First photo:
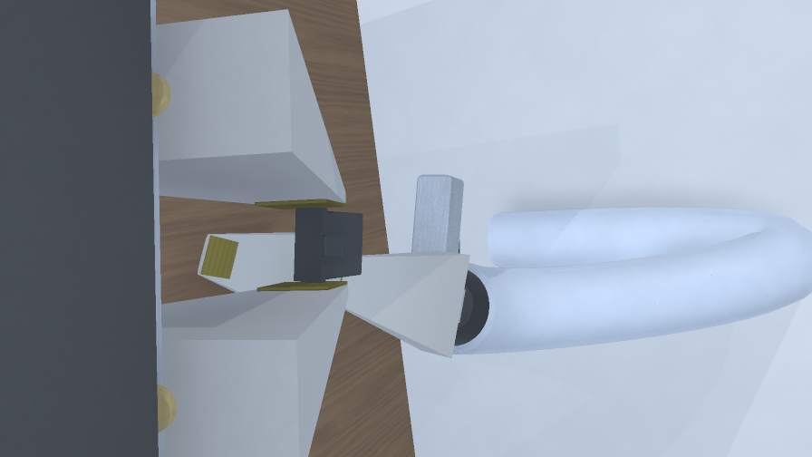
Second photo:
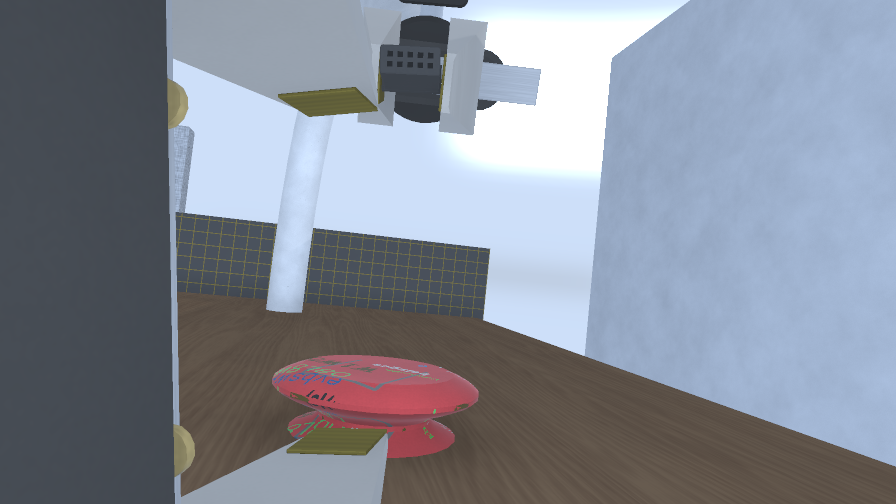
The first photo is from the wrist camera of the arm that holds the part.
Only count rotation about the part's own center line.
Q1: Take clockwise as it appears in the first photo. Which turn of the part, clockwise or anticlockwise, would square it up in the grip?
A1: anticlockwise
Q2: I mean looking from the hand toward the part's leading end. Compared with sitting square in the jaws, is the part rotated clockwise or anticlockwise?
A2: clockwise
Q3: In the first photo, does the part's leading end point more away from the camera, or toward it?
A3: away
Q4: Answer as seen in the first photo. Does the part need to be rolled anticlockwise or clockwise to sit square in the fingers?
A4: anticlockwise
